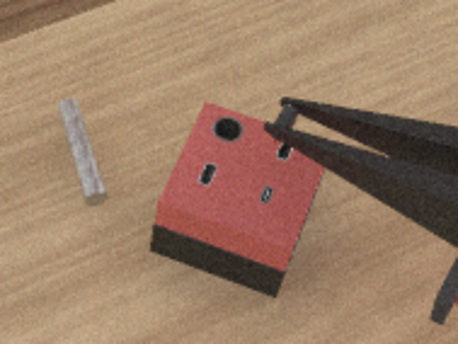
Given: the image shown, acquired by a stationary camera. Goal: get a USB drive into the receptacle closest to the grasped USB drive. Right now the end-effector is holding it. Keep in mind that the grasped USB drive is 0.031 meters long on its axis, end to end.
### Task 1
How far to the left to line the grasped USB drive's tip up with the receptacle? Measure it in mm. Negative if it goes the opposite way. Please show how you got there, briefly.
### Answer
Tip at (283, 134), receptacle at (285, 149)
Gap along the axis ≈ 10.0 mm
Pushed straight in, it lands at (279, 147)
Its miss has a component of 5.9 px to the left
Scale that way ≈ 2.03 px/mm
Offset = 5.9 / 2.03 = 2.9 mm
Answer: -2.9

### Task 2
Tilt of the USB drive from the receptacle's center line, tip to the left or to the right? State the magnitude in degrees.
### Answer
Right, 3°

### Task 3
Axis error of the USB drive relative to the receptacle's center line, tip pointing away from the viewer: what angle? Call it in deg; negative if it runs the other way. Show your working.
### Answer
If it were straight, the USB drive would be seen about 39° from end-on
It's seen about 17° from end-on
Its upper end leans 39 - 17 = 22° toward the viewer, so its tip points away from the viewer
Answer: +22

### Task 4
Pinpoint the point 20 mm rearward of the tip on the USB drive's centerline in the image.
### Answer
(284, 122)

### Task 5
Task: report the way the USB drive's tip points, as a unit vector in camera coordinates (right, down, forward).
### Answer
[0.17, 0.22, 0.96]
